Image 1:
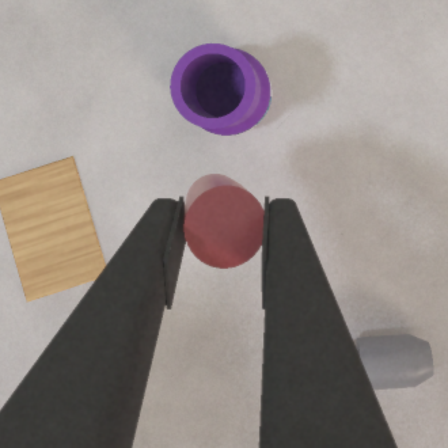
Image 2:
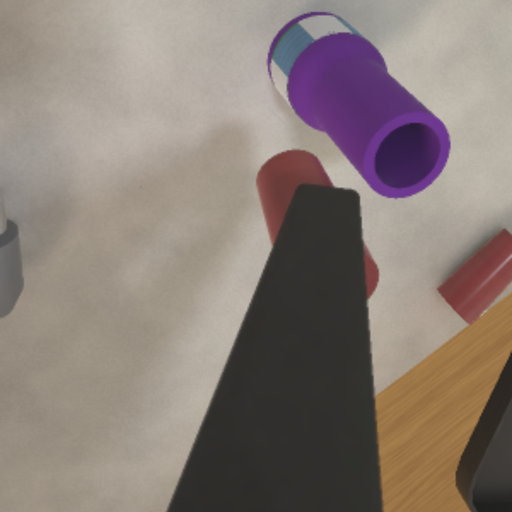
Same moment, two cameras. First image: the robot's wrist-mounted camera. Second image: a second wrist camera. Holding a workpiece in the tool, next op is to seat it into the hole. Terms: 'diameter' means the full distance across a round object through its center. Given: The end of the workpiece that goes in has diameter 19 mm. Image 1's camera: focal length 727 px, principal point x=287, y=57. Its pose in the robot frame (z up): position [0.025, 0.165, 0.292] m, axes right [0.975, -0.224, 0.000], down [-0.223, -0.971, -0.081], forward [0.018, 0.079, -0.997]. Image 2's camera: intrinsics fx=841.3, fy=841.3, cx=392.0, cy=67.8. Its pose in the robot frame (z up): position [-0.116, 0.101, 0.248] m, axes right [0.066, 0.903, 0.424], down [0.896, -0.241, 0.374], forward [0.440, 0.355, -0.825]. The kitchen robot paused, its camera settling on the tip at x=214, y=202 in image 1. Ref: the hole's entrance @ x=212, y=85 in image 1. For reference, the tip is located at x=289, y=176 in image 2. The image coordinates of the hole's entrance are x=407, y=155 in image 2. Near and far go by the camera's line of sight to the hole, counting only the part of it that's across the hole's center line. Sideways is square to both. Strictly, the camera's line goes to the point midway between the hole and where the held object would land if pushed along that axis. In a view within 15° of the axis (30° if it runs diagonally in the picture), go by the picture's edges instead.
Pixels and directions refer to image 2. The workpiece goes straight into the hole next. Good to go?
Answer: No. Tilt the workpiece's tail end 8.4° to the right and 6.0° toward the viewer, pivoting on its tip. Move the workpiece 26.8 mm to the right and 21.5 mm away from the viewer. Then slide it straight in.
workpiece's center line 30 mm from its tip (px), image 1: x=223, y=221
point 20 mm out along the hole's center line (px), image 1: x=205, y=82
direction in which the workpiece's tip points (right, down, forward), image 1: [-0.17, 0.04, 0.98]
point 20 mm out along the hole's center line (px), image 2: x=443, y=193
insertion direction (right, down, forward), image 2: [-0.42, -0.37, 0.82]
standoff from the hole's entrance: 3.0 mm
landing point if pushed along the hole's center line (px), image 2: x=285, y=170
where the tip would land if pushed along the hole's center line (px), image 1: x=215, y=200
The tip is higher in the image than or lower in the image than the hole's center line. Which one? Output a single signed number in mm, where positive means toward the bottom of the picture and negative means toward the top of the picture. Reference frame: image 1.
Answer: 34.3
